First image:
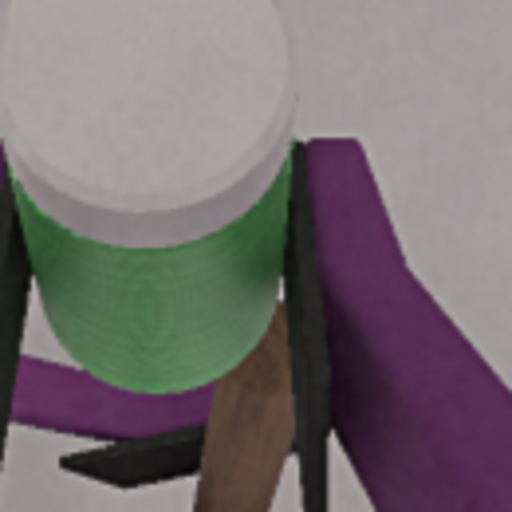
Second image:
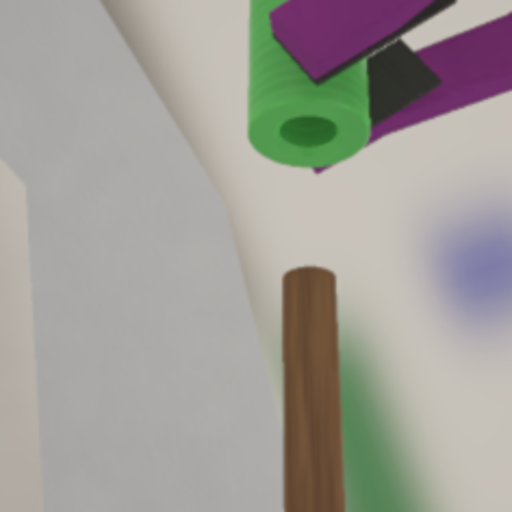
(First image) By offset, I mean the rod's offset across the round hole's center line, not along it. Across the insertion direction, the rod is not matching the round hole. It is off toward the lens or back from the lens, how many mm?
Back from the lens, 0.6 mm.
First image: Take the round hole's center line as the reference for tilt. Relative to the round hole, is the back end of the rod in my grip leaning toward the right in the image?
No
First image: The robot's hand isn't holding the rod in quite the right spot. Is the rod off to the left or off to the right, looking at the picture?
It's off to the right.
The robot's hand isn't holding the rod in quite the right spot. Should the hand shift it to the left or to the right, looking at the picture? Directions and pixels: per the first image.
It should shift it to the left.
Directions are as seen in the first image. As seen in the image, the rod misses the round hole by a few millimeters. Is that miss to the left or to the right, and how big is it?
To the right, 11.3 mm
